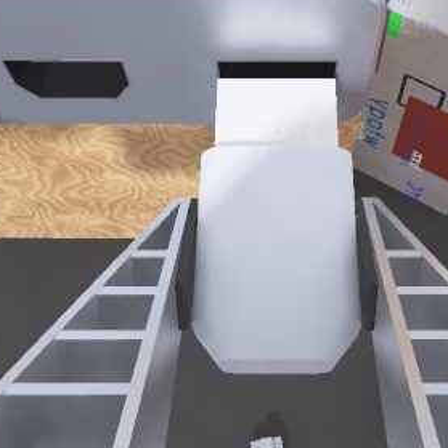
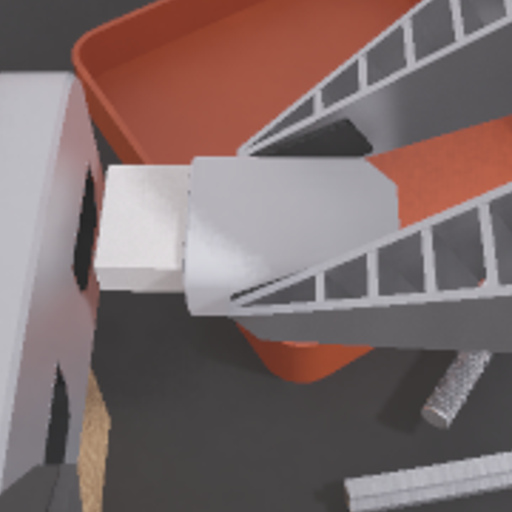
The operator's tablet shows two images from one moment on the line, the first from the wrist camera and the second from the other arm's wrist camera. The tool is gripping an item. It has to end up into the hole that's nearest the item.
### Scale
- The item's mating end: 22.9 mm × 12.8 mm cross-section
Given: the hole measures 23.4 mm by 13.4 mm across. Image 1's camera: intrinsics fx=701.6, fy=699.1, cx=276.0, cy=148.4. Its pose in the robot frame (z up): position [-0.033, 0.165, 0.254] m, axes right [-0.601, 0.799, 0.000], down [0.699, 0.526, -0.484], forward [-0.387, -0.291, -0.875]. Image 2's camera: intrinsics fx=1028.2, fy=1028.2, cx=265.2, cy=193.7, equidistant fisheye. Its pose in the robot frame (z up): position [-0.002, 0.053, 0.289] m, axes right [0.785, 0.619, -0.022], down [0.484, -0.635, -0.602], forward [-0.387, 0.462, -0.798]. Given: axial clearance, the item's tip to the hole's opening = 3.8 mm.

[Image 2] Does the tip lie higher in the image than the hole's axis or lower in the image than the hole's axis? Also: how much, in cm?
0.00 cm
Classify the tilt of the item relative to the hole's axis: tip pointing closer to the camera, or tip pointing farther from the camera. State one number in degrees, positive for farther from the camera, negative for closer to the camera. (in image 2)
0
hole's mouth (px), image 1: [277, 80]
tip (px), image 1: [276, 95]
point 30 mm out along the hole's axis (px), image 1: [276, 214]
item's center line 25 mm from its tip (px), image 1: [276, 208]
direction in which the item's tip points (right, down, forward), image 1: [0.00, -0.88, 0.48]
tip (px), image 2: [105, 234]
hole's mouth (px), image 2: [86, 234]
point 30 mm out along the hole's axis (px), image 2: [246, 235]
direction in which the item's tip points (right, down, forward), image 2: [-1.00, -0.01, 0.03]
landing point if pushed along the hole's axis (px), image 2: [85, 234]
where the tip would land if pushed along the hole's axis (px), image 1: [276, 80]
